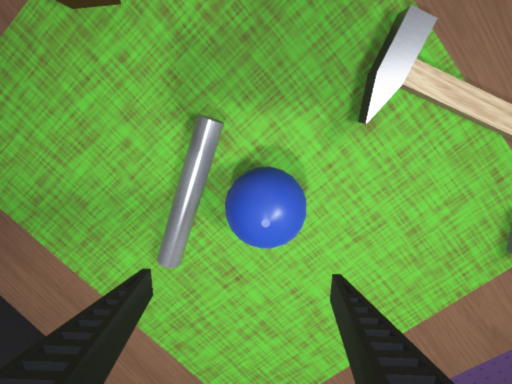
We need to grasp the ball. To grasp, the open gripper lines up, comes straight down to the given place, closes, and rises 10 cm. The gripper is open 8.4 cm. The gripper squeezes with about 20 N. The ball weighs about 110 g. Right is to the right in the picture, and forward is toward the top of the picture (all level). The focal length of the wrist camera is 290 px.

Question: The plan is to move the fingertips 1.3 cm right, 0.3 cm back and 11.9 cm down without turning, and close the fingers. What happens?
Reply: It's held firmly, and lifts cleanly.
